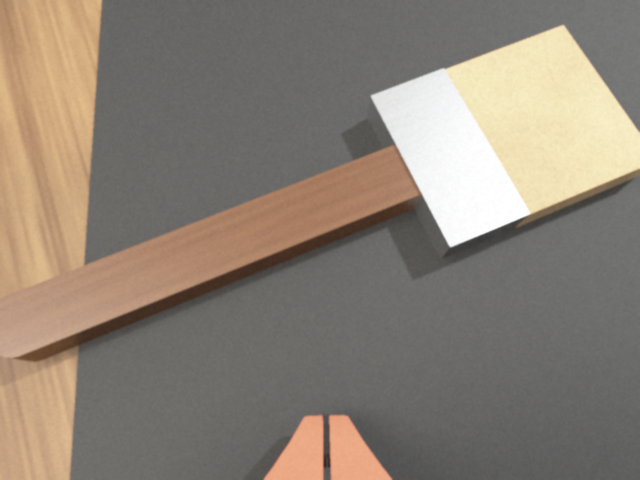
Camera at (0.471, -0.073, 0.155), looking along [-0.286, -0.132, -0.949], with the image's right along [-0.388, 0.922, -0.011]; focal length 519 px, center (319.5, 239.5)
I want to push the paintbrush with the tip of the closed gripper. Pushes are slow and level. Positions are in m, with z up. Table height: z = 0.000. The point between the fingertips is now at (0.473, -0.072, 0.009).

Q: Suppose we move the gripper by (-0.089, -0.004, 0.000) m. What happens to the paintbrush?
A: It slides along with almost no turn.

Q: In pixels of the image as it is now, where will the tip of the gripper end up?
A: (422, 139)
